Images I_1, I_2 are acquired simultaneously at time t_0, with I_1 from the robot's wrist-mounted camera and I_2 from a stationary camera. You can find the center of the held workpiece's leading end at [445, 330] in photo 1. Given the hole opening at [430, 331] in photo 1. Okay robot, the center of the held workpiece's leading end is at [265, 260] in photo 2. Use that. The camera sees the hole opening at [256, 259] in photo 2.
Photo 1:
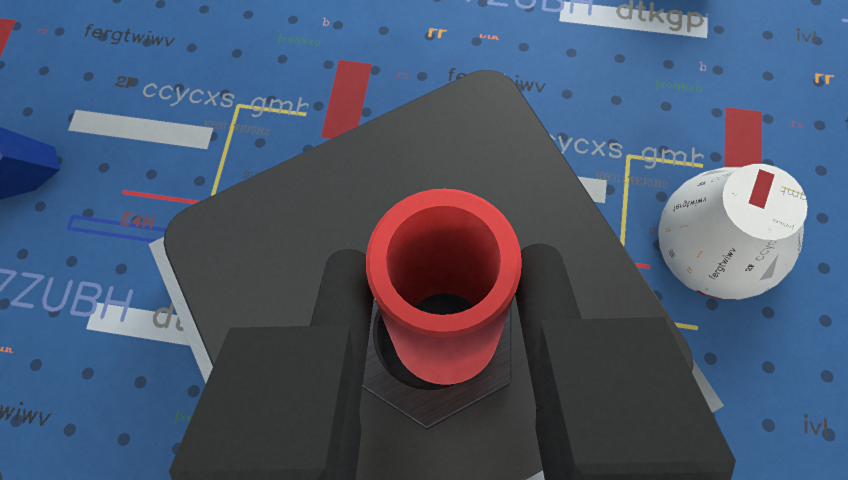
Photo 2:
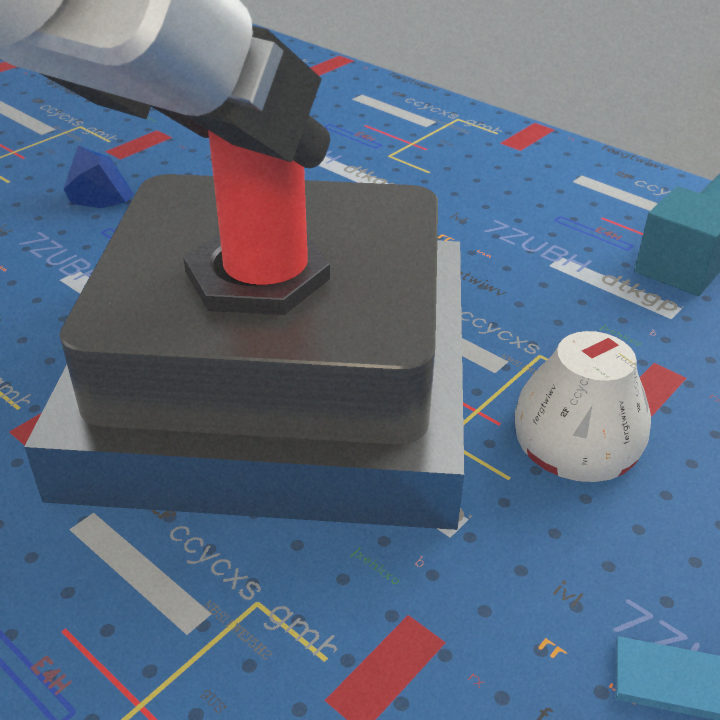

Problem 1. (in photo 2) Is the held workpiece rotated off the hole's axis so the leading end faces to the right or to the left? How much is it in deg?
0 deg
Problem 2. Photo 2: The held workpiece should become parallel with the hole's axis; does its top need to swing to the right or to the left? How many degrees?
0 deg
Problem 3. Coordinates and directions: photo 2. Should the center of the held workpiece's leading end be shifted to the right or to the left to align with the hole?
Left
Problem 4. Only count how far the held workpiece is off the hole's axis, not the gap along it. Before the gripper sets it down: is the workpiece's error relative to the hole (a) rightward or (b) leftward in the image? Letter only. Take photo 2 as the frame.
a
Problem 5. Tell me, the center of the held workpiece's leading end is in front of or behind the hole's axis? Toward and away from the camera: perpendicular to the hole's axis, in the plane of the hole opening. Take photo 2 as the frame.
In front
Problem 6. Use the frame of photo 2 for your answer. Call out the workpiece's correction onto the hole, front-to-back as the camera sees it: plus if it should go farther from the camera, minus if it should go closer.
+3 mm
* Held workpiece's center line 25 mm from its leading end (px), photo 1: [444, 311]
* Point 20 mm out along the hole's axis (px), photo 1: [428, 316]
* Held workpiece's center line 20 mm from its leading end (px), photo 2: [261, 214]
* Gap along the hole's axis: 1 mm
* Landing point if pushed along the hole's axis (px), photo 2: [265, 263]
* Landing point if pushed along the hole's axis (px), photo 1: [445, 331]
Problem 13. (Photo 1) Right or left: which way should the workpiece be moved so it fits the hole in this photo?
left
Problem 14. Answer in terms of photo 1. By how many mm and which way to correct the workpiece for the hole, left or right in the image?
5 mm left
